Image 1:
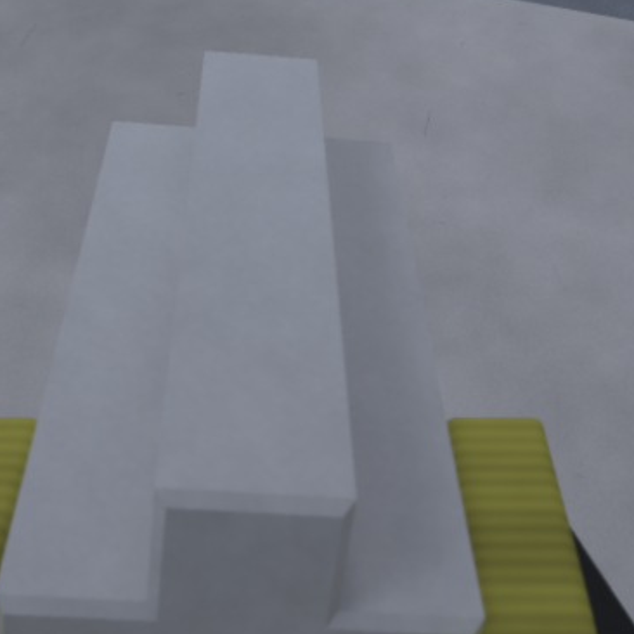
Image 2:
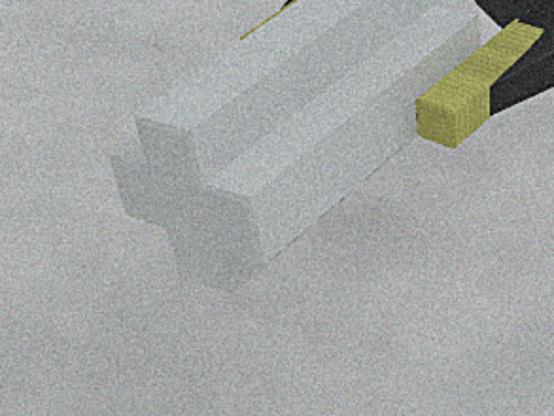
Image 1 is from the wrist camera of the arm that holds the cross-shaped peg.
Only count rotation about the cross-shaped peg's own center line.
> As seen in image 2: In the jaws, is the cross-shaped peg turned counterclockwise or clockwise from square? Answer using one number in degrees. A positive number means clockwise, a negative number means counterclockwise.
-6
